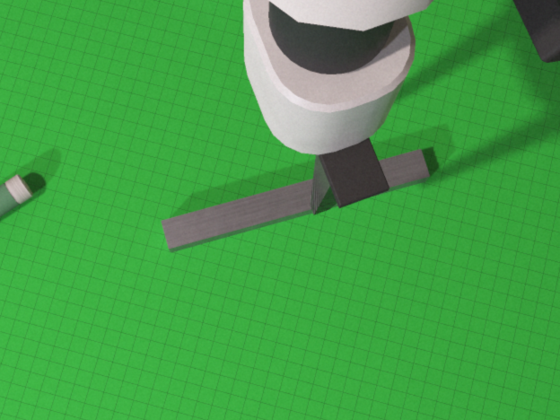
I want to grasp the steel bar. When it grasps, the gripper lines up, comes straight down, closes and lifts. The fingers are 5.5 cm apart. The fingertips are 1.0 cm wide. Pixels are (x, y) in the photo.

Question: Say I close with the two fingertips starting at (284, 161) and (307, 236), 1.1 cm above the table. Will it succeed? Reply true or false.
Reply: true
